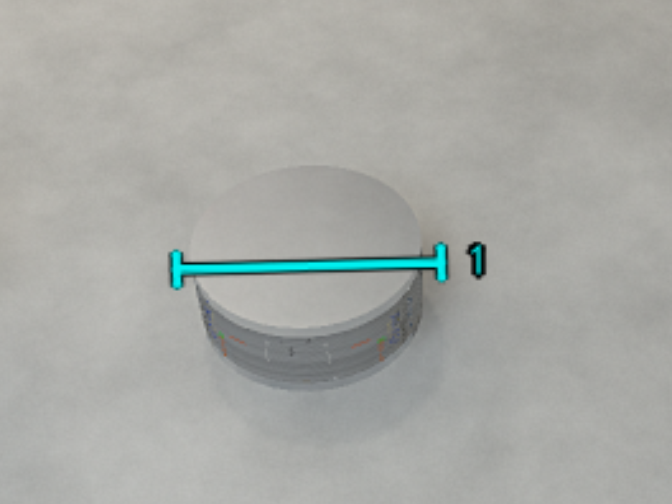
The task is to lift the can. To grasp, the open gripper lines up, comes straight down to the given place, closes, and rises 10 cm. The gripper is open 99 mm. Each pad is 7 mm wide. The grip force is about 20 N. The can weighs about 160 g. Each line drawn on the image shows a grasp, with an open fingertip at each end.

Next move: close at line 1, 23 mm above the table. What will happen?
It's held firmly, and lifts cleanly.
